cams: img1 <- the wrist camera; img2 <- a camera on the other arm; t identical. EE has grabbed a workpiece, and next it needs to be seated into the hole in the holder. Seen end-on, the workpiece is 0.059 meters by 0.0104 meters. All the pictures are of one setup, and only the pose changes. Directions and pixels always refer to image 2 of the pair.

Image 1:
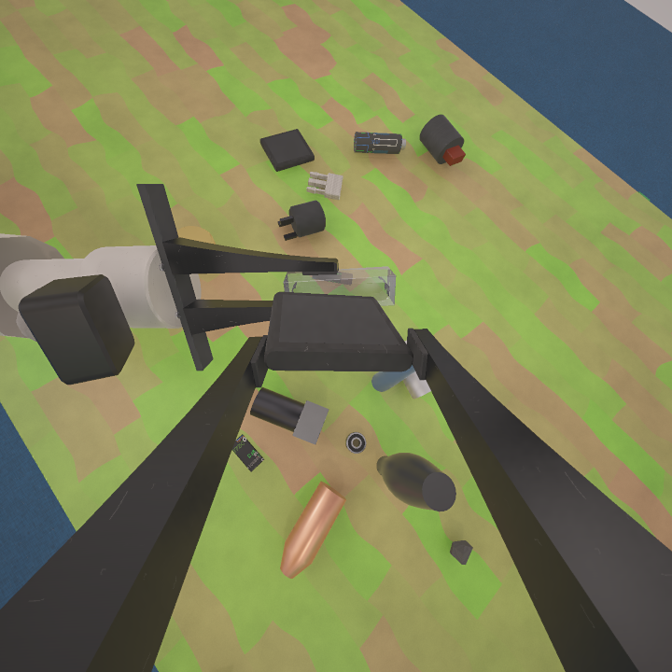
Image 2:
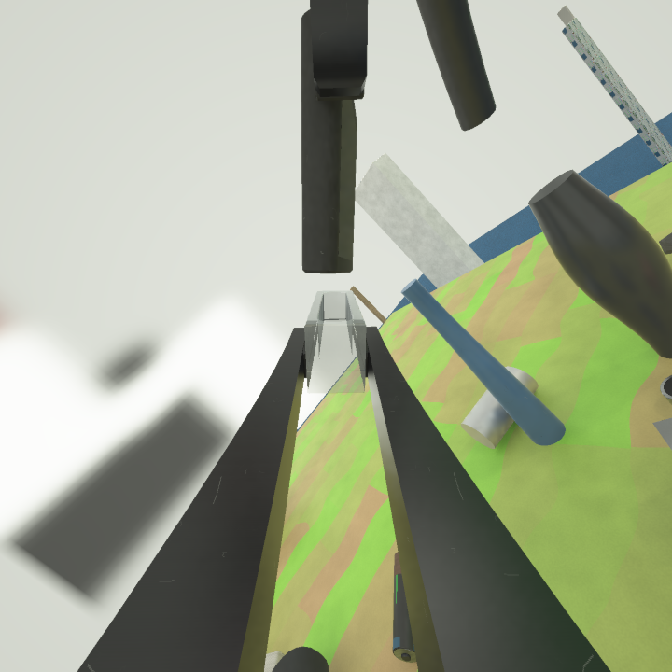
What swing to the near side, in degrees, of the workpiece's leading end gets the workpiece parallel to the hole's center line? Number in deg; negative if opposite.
-4

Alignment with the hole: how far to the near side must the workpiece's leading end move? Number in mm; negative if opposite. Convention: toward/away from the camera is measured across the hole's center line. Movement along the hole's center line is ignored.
-8.9

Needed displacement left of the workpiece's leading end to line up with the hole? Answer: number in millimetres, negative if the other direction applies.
-0.5

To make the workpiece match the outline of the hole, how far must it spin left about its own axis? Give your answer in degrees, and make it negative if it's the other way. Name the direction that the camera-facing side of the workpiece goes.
-9
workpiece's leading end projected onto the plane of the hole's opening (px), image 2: (333, 307)
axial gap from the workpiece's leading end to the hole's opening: 13.3 mm

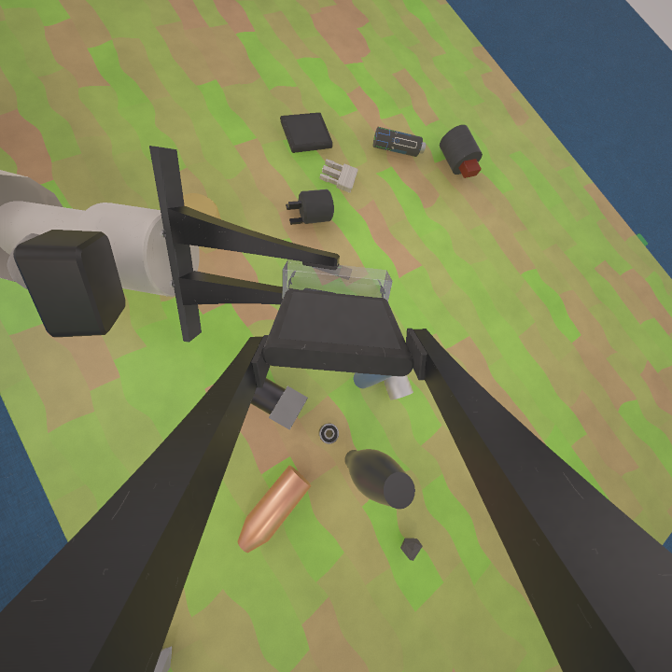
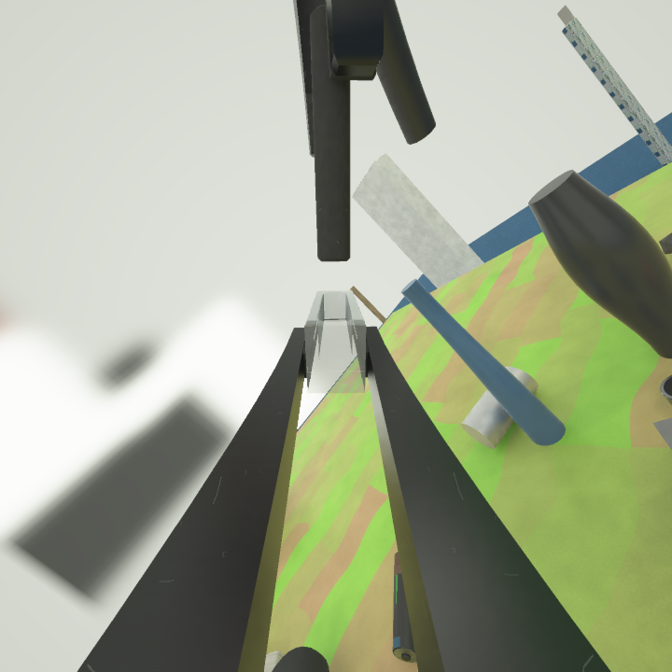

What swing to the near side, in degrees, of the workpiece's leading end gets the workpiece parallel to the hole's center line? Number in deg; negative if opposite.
0

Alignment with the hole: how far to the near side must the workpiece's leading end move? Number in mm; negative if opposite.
0.1

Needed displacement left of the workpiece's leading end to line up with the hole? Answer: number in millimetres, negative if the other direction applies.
0.0

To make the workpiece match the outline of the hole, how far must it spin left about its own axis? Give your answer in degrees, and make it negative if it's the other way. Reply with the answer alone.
0
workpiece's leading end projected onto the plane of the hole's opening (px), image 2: (334, 302)
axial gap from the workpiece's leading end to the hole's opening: 18.3 mm

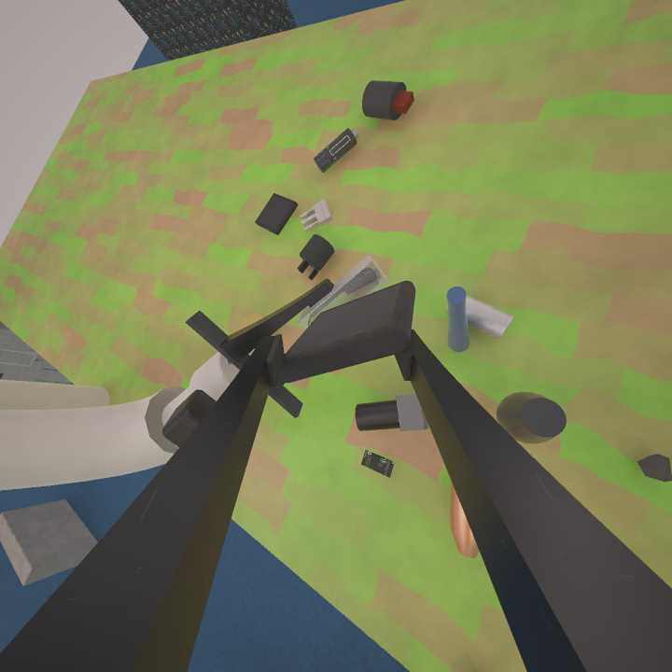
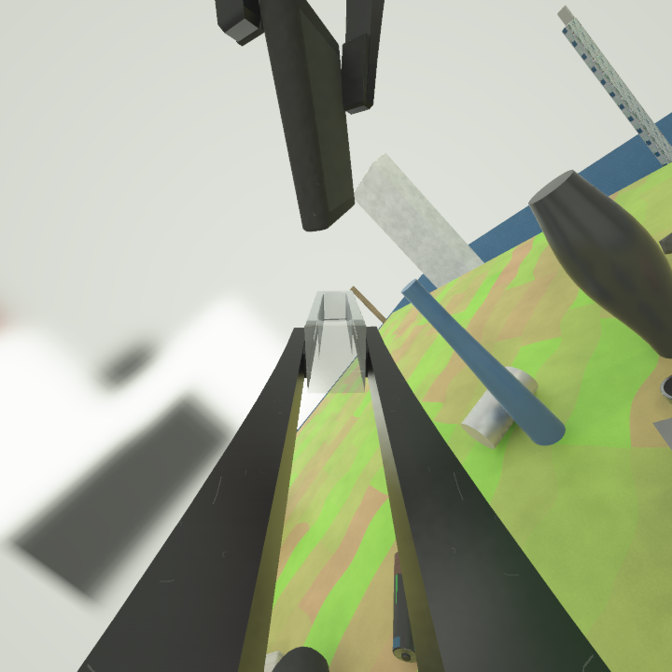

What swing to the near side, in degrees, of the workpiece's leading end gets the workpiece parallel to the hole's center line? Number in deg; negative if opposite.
13

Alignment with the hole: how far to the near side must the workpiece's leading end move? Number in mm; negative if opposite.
16.3

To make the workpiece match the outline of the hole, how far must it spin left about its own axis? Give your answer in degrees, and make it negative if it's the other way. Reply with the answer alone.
-15
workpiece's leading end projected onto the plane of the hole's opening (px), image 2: (334, 296)
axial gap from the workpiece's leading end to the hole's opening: 35.1 mm
